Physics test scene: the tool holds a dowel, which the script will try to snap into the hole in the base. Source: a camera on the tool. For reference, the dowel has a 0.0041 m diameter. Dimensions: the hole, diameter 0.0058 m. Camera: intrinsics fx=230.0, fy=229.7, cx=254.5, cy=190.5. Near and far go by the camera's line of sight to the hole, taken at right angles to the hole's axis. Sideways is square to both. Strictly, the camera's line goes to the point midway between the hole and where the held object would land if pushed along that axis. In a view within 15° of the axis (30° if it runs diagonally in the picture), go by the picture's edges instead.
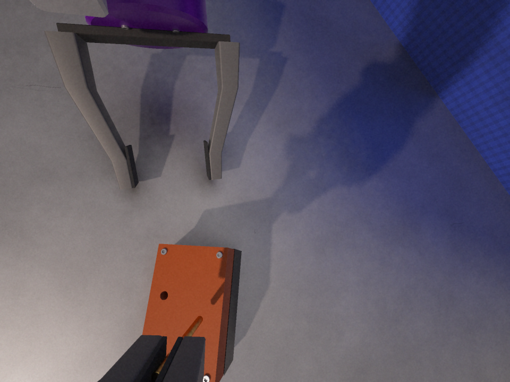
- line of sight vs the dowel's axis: 25°
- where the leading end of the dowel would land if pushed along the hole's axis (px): (206, 315)

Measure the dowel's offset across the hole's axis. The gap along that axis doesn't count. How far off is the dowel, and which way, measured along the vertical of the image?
21.7 mm toward the bottom
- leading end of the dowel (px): (199, 319)
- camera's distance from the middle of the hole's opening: 18.7 cm
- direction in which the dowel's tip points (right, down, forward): [0.05, 0.16, 0.98]
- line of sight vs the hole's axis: 28°
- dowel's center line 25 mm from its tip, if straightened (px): (182, 330)
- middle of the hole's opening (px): (164, 295)

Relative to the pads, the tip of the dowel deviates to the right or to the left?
right
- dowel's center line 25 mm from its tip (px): (185, 338)

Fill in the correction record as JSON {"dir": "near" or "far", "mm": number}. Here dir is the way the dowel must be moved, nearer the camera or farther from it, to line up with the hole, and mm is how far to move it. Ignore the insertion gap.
{"dir": "far", "mm": 25.2}

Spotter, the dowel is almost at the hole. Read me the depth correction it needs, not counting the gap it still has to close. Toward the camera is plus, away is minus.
-25.2 mm

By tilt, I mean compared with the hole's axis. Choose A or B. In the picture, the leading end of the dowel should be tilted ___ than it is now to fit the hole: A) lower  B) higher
A

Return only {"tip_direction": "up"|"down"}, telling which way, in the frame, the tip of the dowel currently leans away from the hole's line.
{"tip_direction": "up"}
